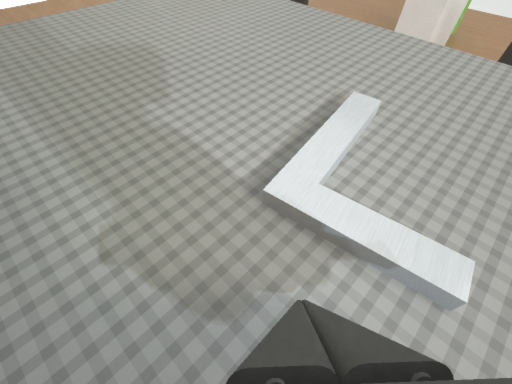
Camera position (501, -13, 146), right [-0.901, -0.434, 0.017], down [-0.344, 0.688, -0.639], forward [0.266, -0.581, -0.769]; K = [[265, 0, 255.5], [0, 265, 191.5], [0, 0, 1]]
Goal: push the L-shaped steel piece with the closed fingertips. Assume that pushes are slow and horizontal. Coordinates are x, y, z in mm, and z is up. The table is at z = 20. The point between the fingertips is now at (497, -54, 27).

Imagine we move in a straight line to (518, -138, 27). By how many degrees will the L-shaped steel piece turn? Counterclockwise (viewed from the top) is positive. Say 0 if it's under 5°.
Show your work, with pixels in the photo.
The push goes from (301, 304) to (313, 166).
In the photo, it goes mostly up.
The center of mass is at (344, 174).
The push's line passes left of the center of mass.
Pushing up, left of the center of mass, turns it clockwise.
Answer: -15
